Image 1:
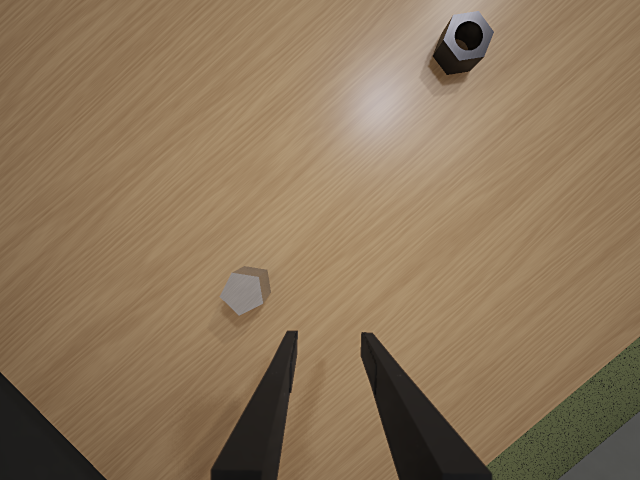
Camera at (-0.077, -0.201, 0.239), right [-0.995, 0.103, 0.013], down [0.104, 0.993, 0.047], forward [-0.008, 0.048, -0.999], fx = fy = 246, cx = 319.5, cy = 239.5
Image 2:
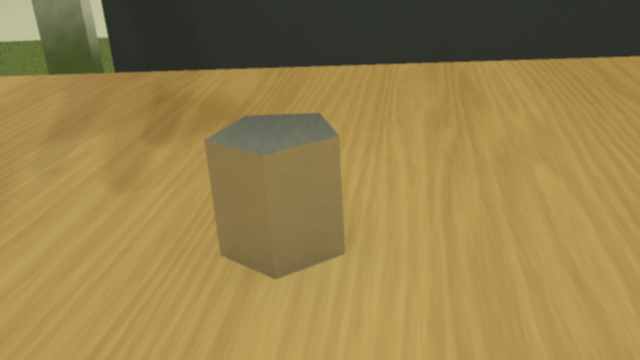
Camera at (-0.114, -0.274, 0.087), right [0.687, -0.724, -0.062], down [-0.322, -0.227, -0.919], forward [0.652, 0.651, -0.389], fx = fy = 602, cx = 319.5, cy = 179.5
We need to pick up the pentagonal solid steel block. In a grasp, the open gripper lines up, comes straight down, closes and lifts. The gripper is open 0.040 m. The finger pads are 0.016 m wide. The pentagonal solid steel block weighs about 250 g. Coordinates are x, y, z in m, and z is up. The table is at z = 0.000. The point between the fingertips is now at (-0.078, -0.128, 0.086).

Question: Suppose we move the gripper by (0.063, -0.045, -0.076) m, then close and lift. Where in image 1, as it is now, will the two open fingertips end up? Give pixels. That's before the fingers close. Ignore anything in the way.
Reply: (231, 265) and (274, 266)

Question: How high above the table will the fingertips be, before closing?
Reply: 0.010 m

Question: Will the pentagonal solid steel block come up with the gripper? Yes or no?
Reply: Yes
